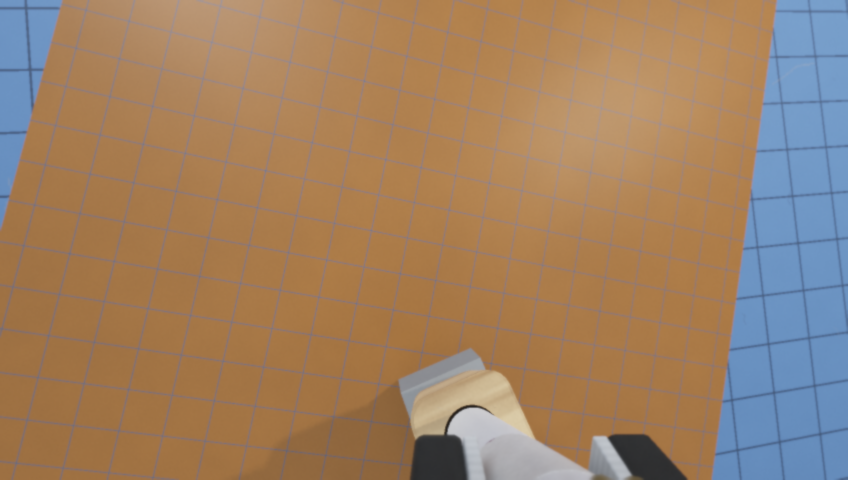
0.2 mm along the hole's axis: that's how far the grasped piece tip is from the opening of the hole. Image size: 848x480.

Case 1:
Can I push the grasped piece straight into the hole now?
Yes. It's lined up and straight, so guide it straight in.

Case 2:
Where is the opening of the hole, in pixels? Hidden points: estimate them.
[473, 437]

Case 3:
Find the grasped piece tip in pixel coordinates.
[474, 437]

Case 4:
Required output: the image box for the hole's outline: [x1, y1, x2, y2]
[444, 404, 502, 471]

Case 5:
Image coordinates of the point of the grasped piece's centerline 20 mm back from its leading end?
[489, 455]

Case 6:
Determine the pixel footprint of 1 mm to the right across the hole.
3.9

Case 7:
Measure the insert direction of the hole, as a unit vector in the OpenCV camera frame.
[-0.01, 0.35, 0.94]

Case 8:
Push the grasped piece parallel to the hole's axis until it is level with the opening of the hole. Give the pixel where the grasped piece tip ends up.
[474, 437]

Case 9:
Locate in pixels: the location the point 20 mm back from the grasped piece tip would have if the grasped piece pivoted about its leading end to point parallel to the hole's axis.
[489, 455]
